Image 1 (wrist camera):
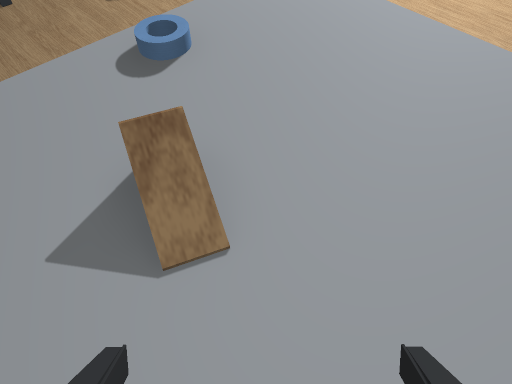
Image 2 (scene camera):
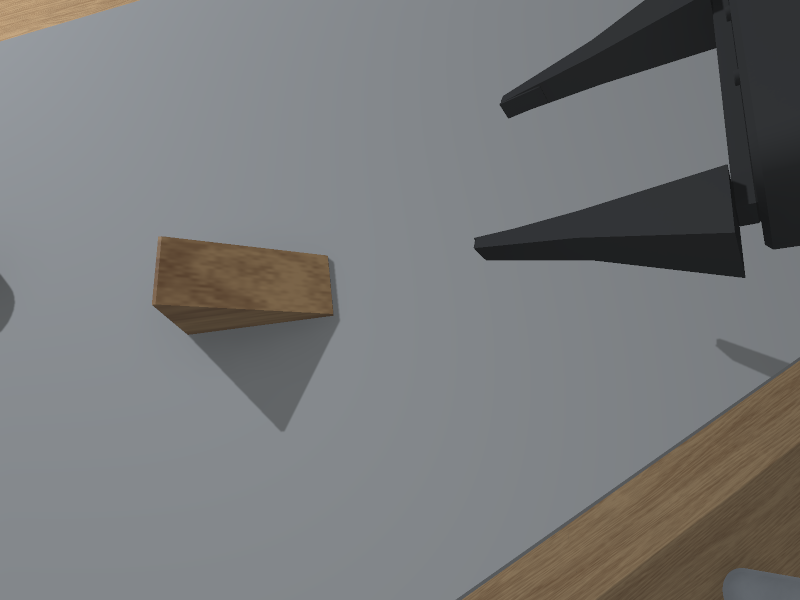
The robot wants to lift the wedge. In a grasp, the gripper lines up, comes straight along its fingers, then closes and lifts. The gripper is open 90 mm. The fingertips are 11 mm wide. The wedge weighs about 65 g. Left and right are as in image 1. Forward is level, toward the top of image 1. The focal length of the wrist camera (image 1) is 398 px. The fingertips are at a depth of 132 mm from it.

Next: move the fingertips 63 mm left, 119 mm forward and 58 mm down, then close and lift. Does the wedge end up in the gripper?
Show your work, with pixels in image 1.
Open fingertips: (91, 191) and (233, 190)
Their height above the table: 32 mm
Way in: clear.
Between the pads: nothing. They close 7 mm short of it.
Answer: No.

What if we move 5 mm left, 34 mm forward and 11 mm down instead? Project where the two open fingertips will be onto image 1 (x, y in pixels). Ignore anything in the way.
(138, 280) and (359, 279)

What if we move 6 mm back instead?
(123, 379) and (404, 379)

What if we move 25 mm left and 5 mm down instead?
(60, 363) and (323, 363)

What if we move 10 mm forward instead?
(133, 330) and (393, 329)

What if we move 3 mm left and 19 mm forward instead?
(129, 304) and (379, 304)

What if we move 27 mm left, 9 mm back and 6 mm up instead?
(29, 383) and (322, 383)
